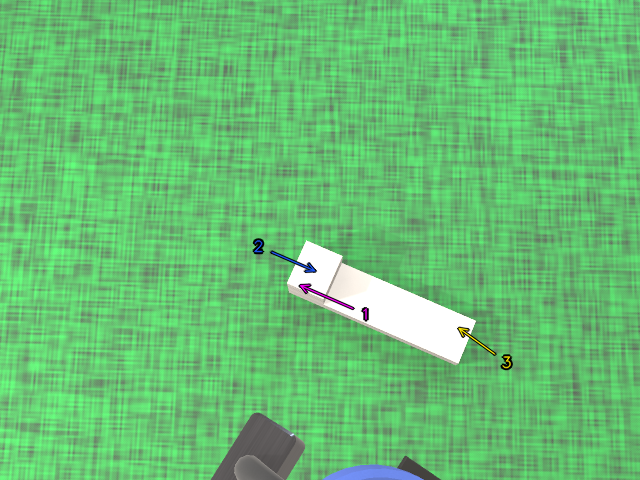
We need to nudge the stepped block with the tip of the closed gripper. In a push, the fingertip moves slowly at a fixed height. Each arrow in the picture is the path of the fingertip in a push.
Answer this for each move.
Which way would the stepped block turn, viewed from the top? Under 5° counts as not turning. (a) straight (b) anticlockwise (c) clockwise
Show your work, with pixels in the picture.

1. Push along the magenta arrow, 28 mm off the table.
Center of mass: [364, 297]
Path: [353, 308] to [300, 285]
Looking along the push, its line passes 13 mm left of the center of mass.
Pushing on the left turns it clockwise.
Answer: c
